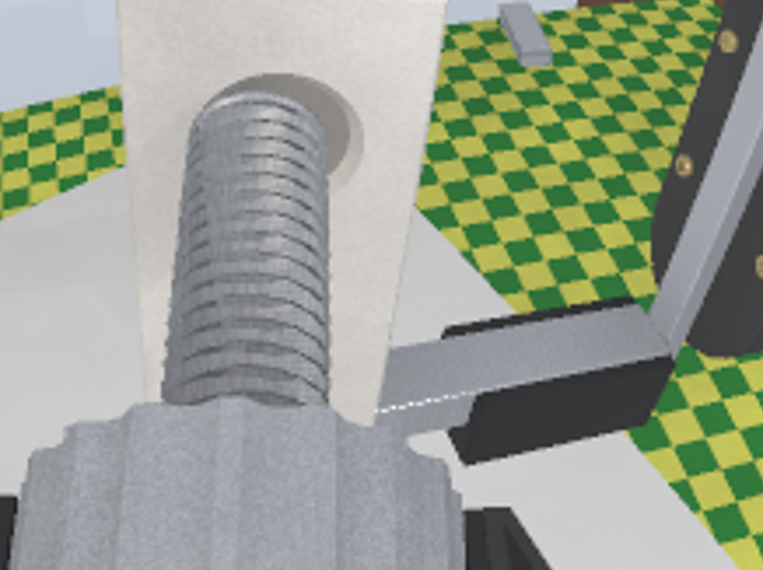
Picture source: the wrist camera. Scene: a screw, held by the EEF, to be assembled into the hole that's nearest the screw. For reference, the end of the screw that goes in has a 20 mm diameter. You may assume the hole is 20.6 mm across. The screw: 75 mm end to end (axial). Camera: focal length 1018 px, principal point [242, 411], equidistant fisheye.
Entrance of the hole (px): [278, 144]
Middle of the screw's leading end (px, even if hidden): [257, 139]
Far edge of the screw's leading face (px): [257, 182]
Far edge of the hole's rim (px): [277, 199]
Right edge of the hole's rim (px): [350, 146]
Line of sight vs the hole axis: 36°
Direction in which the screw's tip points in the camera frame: [0.04, -0.86, 0.50]
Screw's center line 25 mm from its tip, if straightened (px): [255, 258]
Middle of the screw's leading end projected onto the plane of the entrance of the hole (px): [257, 132]
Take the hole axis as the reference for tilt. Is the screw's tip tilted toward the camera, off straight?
Yes.
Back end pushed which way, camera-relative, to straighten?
Toward the camera.
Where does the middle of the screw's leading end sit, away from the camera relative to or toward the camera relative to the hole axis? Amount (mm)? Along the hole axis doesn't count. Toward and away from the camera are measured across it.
Toward, 2.1 mm
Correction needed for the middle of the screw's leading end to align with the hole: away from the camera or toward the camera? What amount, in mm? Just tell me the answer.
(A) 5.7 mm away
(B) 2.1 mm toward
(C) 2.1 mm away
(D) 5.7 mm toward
C
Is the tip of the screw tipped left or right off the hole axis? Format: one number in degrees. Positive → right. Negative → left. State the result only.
1
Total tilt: 8°
